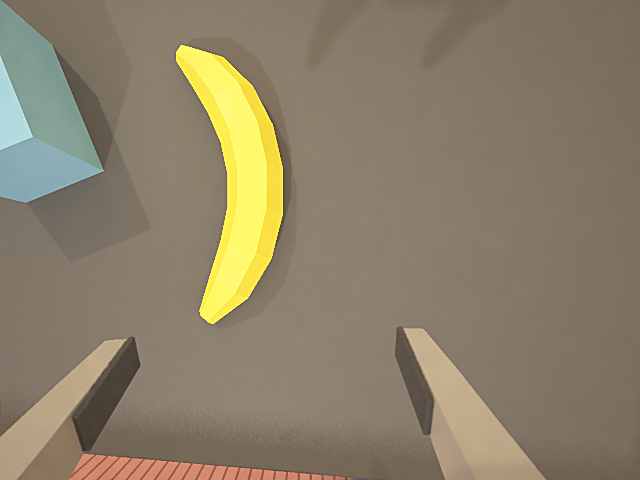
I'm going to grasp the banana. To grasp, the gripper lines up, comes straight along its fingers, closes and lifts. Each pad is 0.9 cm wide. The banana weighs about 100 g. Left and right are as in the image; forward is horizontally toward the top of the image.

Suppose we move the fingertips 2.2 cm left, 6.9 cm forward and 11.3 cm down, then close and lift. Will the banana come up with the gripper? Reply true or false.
false

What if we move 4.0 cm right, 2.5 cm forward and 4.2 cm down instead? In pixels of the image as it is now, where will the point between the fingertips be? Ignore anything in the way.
(389, 253)

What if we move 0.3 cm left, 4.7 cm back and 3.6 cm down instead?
(270, 467)
